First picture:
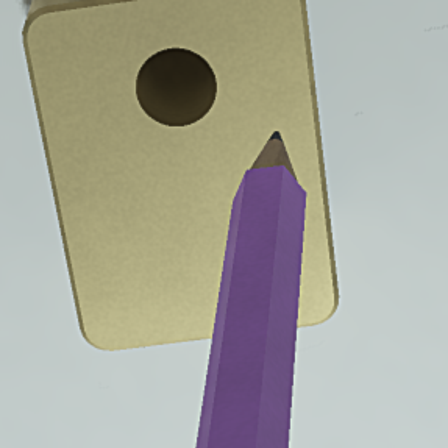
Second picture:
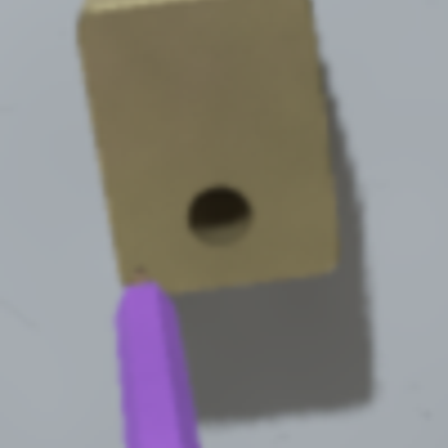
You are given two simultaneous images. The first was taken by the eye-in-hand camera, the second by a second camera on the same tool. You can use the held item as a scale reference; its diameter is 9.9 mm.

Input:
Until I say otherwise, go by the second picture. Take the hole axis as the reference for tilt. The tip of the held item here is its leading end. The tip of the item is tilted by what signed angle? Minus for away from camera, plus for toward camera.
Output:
-5°
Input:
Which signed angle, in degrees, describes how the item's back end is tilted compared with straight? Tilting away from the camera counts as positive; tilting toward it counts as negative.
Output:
-5°
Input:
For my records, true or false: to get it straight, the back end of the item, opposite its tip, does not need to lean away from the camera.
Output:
False
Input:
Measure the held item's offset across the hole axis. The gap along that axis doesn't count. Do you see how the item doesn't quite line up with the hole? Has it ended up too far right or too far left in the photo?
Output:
It's ended up too far left.
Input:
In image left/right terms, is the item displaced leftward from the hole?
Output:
Yes
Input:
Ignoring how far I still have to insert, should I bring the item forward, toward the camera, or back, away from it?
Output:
I should bring it forward.
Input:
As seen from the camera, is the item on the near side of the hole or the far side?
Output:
far
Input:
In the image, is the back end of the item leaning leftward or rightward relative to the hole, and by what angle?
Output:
Rightward, 4°
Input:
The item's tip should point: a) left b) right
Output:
b
